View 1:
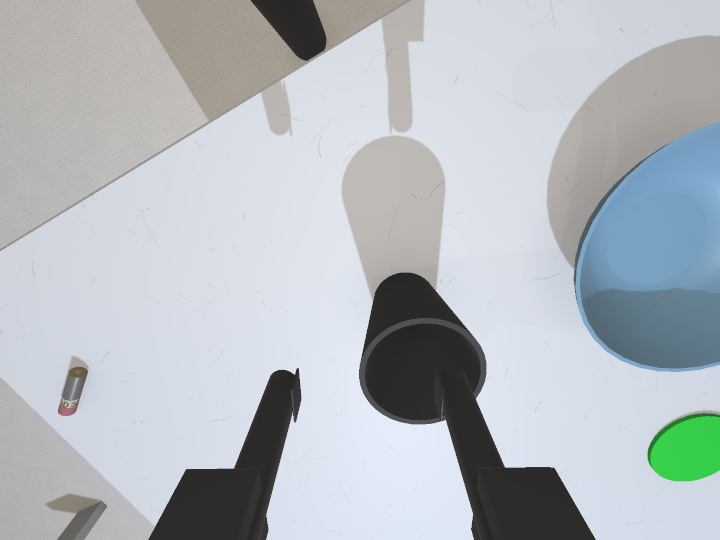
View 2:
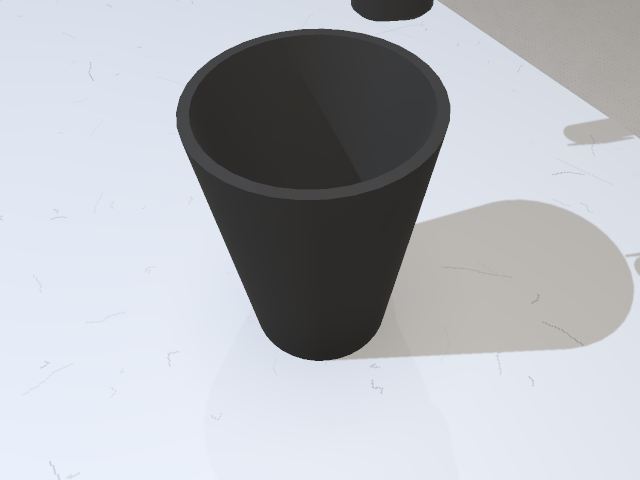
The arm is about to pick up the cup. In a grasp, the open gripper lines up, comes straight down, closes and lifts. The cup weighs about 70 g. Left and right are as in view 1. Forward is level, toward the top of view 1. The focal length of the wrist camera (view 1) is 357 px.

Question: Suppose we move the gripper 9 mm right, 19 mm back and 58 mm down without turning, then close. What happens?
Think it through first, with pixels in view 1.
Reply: Open fingertips: [329, 350] and [429, 349]
Their height above the table: 75 mm
Way in: clear.
The fingers overlap it by 27 mm from their tips.
Width at the pads: 5 mm
Once gripped, the pads press on it about 5° from head-on.
Weight: about 70 g
Center of mass: [411, 329], 34 mm horizontally from the middle of where it's gripped
The pads can hold that.
Answer: It's held firmly, and lifts cleanly.

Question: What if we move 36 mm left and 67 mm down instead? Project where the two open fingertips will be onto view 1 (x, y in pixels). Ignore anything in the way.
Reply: [263, 319] and [362, 318]

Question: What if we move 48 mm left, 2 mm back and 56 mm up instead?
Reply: [140, 488] and [328, 488]
